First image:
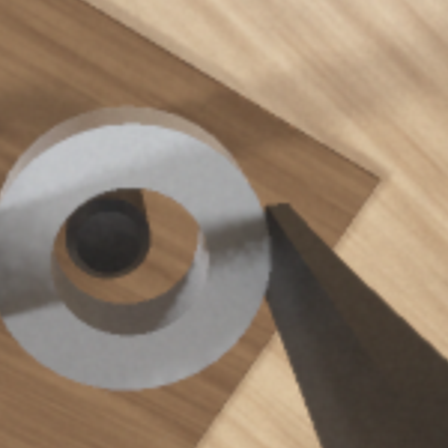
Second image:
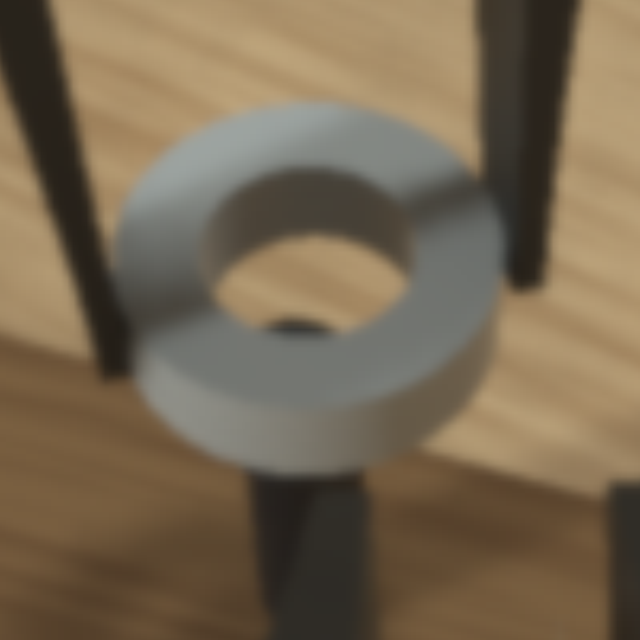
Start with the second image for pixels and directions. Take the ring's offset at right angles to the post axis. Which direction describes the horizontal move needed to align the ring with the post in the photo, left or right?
Left

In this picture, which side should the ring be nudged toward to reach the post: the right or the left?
It should be nudged toward the left.

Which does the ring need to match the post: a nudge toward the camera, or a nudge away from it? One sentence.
It needs a nudge toward the camera.

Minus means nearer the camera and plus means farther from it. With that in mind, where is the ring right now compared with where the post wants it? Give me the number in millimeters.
+2.5 mm
